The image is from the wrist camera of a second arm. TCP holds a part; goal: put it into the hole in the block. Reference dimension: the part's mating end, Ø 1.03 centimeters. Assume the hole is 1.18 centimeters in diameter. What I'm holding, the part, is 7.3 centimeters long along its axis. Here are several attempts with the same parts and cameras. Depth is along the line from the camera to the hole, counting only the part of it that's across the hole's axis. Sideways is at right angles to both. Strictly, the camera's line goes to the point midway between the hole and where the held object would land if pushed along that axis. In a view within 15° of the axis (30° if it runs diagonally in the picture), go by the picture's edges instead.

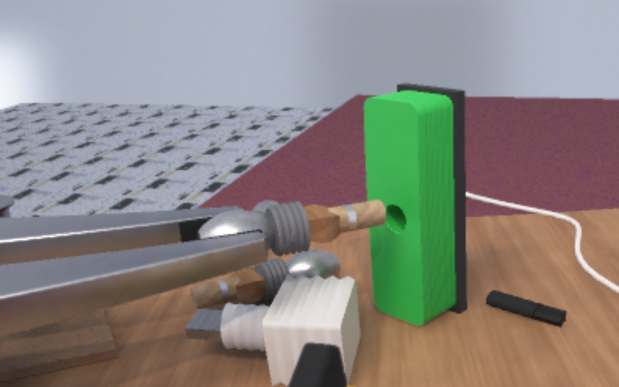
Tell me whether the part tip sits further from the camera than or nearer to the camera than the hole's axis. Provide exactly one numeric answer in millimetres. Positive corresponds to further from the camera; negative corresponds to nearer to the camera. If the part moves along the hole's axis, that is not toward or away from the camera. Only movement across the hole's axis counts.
-2.5

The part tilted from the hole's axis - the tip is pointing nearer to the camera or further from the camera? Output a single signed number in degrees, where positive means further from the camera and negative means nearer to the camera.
-18

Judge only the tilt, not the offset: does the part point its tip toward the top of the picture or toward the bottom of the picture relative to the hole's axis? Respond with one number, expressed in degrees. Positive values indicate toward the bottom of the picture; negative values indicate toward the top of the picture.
10
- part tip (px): (380, 212)

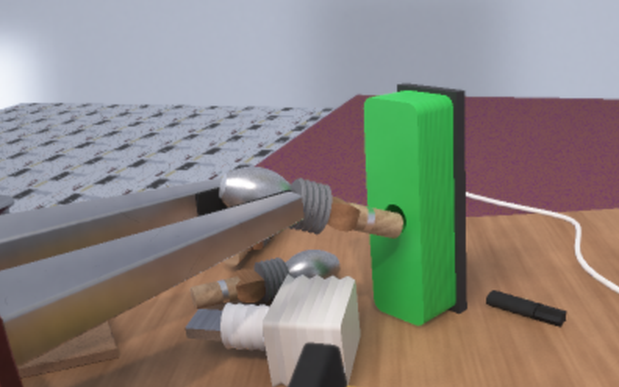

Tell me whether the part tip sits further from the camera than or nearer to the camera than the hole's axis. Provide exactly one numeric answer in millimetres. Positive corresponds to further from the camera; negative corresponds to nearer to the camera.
-2.1

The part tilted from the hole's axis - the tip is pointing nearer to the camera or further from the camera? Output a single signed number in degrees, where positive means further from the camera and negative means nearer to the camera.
-9

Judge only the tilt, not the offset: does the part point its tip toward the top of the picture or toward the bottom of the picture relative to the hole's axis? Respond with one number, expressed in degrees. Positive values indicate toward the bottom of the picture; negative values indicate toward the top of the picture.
30
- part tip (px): (396, 226)

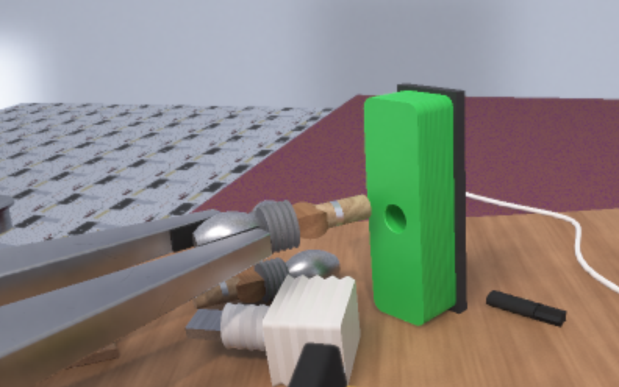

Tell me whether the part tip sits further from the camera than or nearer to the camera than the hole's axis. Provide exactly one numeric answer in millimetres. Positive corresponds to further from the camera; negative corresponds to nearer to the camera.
9.7

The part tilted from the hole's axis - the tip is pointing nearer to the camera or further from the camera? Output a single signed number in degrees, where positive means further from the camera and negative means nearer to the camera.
-16

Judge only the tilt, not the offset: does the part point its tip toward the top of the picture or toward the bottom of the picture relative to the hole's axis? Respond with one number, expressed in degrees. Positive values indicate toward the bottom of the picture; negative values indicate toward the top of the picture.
6
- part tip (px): (365, 206)

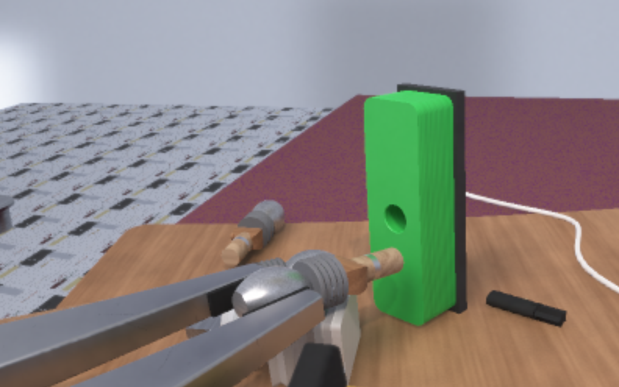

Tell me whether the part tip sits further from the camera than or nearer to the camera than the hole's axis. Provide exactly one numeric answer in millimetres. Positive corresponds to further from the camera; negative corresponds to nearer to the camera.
-1.4

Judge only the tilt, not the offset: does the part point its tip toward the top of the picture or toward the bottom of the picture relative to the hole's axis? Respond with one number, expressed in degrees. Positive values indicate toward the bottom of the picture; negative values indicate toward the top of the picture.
6
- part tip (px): (394, 260)

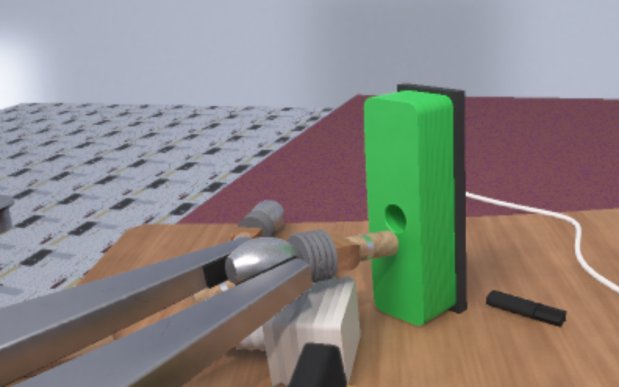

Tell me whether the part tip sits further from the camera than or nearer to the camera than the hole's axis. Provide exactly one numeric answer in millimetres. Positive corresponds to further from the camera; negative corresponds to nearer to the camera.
5.7

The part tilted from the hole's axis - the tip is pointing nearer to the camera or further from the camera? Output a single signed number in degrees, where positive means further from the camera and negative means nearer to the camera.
-3

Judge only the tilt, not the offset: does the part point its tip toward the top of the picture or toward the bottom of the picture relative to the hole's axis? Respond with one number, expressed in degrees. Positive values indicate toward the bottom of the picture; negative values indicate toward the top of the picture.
10
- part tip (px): (390, 242)
